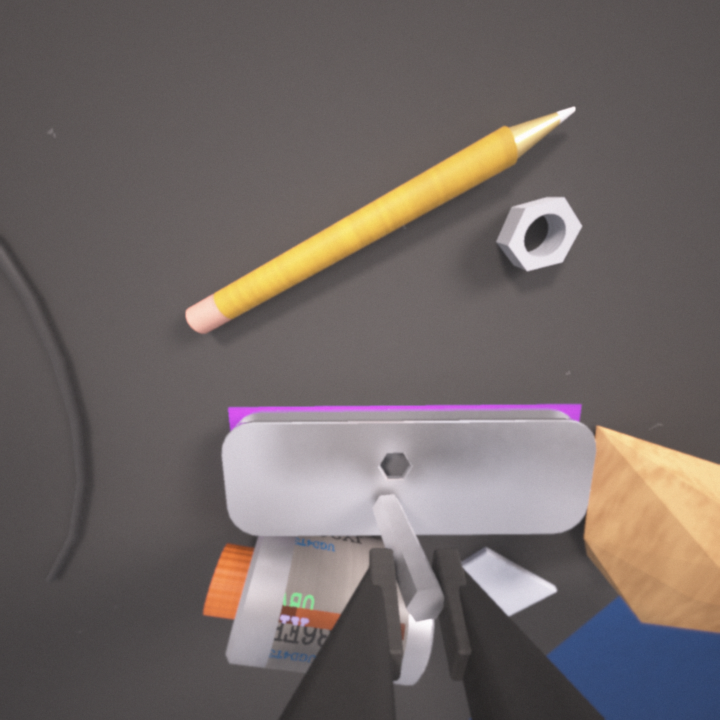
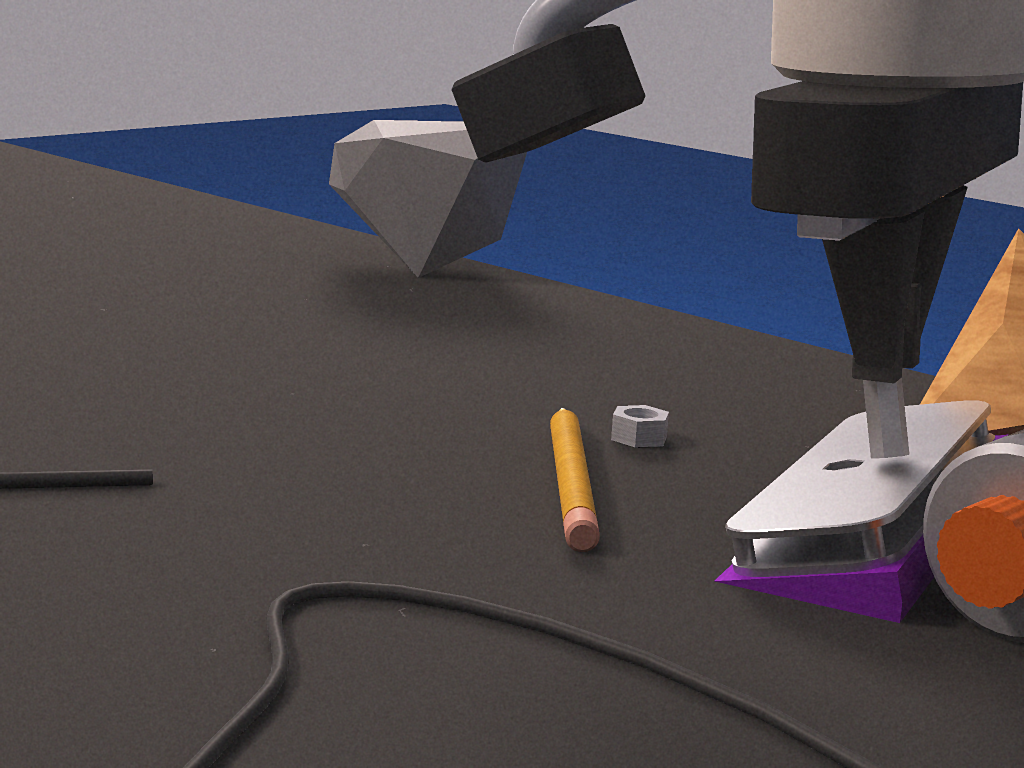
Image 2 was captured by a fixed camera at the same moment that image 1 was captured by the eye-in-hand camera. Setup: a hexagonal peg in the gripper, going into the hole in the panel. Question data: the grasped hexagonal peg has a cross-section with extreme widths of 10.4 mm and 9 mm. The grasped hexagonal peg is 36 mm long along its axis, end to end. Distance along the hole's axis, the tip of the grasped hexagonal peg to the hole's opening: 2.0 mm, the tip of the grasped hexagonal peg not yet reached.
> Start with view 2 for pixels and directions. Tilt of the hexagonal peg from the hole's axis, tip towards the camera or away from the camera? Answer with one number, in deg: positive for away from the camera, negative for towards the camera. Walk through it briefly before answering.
If it were straight, the hexagonal peg would be seen about 77° from end-on
It's seen about 87° from end-on
Its back end leans 87 - 77 = 10° away from the camera, so its tip points towards the camera
=> -10
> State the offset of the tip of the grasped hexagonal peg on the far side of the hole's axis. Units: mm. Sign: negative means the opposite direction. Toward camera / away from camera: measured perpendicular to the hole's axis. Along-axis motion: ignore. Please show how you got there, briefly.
View 2: tip at (890, 456), hole at (843, 464)
View 1: tip at (386, 506), hole at (395, 466)
Let g be the gap along the axis, d the offset away from view 2's camera, and s the offset to the right in view 2
s ≈ 12.5 mm
In view 2 it looks 0.3 mm out along the axis: 0.97 g + 0.23 d = 0.3
In view 1 it looks -5.8 mm across the axis (right is positive): 0.99 d + 0.1 s = -5.8
Solving: g = 2.0 mm, d = -7.1 mm
=> -7.1
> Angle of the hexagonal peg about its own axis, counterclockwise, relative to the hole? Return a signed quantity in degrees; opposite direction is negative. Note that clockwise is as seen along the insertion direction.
-1
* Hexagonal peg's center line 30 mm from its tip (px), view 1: (417, 582)
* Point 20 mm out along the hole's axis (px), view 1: (403, 504)
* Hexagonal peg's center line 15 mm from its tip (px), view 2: (884, 400)
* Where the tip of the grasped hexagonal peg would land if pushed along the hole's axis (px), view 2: (891, 463)
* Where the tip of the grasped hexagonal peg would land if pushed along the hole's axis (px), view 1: (386, 502)
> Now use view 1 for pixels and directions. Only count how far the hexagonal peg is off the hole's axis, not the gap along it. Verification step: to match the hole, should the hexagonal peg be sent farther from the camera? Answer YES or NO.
NO
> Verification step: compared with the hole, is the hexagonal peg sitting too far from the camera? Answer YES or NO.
YES
